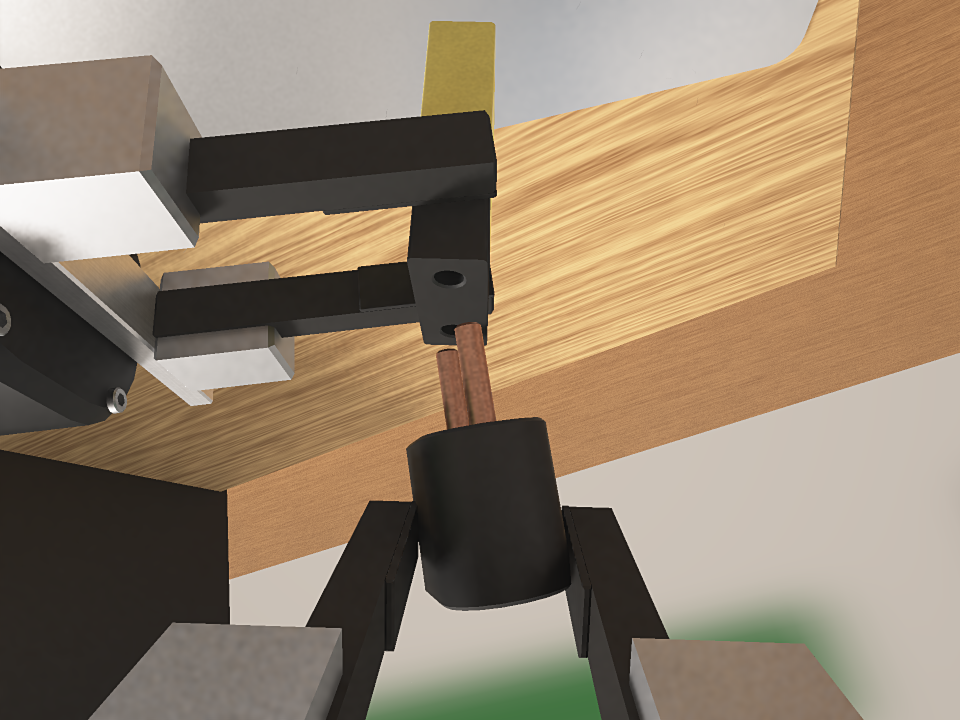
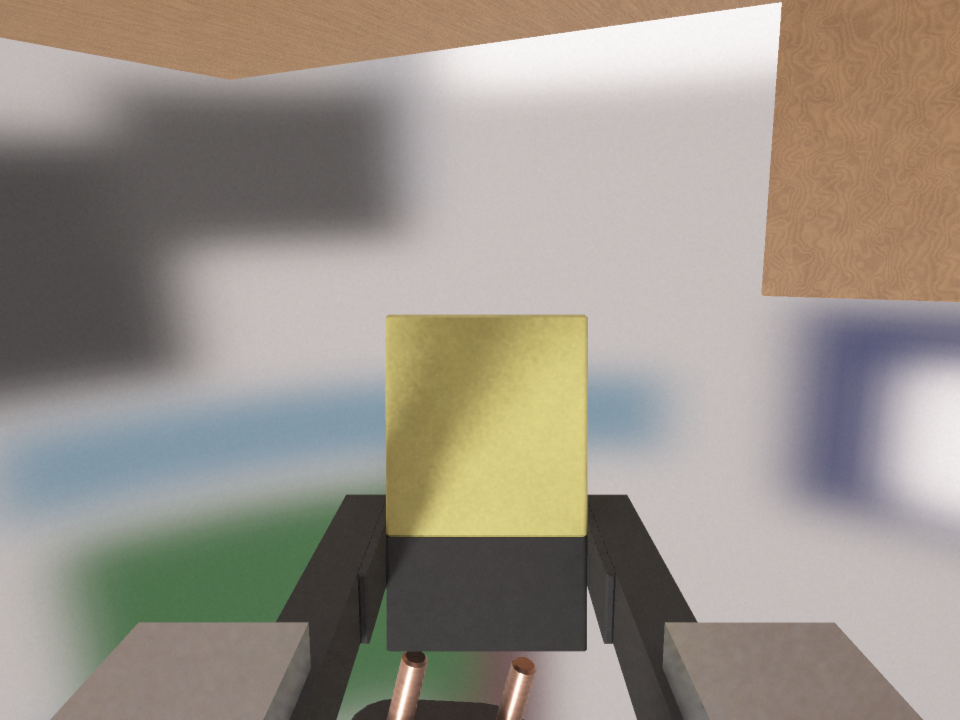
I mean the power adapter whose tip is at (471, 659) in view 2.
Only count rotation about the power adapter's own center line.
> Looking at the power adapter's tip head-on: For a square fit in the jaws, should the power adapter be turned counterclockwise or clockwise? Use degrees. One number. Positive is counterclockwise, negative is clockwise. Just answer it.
-14
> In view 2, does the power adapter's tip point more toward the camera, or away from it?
Toward
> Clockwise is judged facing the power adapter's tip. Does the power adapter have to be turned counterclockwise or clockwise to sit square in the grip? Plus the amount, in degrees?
Clockwise, 14°
